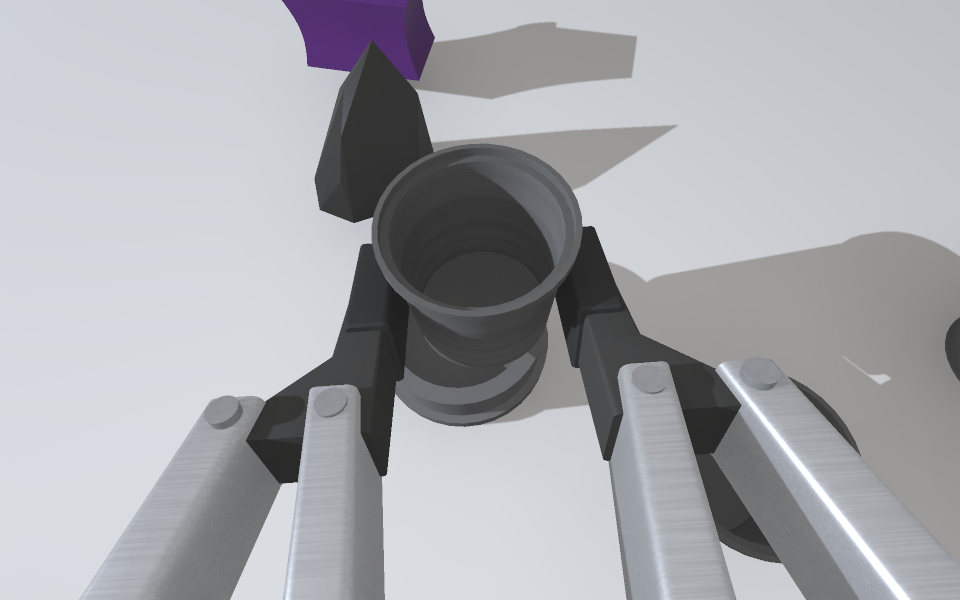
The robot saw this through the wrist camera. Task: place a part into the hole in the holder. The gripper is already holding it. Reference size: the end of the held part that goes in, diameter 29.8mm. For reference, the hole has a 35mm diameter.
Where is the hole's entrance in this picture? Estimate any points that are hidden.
(458, 318)

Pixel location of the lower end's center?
(482, 305)

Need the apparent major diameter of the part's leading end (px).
131

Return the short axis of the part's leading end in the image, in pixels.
117

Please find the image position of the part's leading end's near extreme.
(492, 367)

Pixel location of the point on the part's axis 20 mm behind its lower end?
(478, 258)

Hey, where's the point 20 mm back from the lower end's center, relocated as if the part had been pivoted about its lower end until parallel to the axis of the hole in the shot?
(479, 264)

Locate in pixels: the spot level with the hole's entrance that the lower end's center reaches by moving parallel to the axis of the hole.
(483, 322)

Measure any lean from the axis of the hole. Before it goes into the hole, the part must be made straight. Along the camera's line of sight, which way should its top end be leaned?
Toward the camera

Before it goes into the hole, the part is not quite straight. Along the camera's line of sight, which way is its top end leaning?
Away from the camera

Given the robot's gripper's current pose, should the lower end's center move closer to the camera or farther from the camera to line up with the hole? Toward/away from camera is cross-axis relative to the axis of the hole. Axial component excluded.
farther
